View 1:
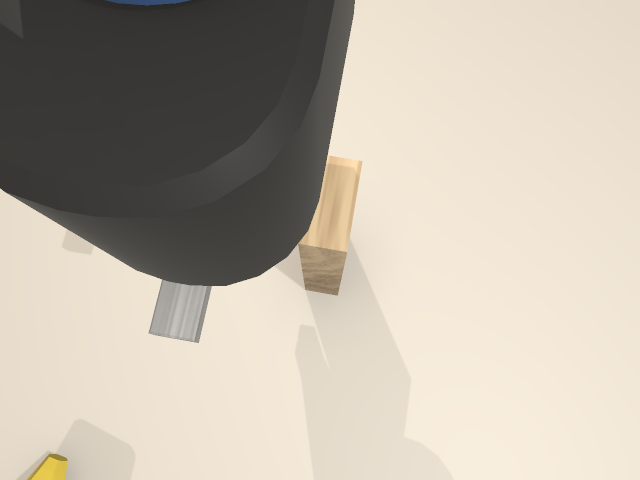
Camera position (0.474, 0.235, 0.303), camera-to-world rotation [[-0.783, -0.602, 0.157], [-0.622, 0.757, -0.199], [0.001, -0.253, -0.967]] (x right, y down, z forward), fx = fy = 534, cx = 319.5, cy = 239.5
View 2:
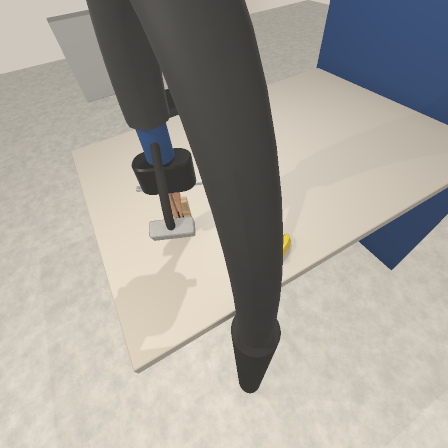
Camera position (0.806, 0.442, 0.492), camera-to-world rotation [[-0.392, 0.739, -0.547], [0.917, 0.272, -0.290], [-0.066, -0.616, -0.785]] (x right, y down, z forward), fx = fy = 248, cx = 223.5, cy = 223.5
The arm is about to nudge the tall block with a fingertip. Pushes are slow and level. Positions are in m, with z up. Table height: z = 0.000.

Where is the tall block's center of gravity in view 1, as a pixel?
(328, 237)
